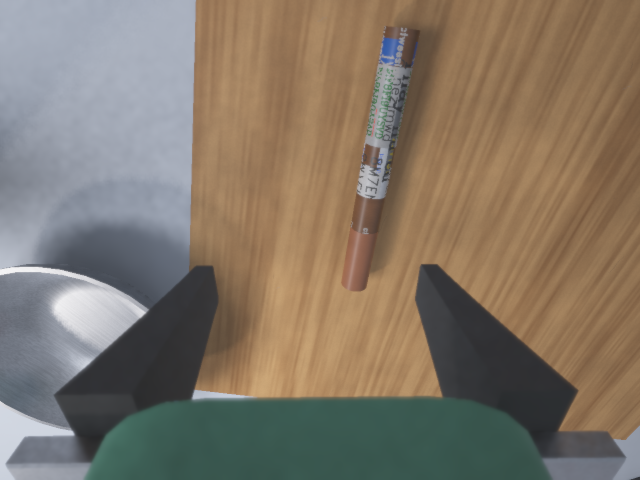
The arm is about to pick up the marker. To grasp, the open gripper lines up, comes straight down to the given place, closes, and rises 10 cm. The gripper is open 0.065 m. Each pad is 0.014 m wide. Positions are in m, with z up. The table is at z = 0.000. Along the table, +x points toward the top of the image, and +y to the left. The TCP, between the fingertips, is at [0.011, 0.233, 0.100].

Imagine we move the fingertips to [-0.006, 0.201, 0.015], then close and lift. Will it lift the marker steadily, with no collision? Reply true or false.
false

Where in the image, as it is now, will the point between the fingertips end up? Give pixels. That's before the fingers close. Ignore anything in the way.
[376, 214]

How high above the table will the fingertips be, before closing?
0.015 m

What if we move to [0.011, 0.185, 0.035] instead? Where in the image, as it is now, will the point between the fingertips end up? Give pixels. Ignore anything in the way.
[418, 201]

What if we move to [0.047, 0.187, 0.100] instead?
[484, 177]

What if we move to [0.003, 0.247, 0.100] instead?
[275, 301]

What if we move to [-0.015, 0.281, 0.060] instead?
[209, 277]
